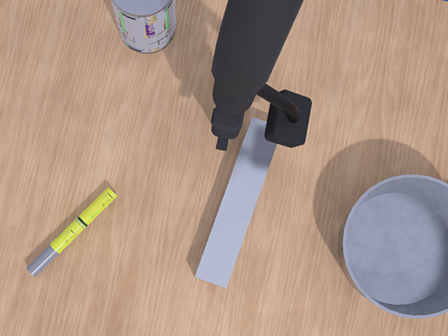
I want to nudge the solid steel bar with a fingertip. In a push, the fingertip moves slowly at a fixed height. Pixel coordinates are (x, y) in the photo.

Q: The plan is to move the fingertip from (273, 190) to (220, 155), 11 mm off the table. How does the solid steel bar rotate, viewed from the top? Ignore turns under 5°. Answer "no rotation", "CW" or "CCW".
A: CCW
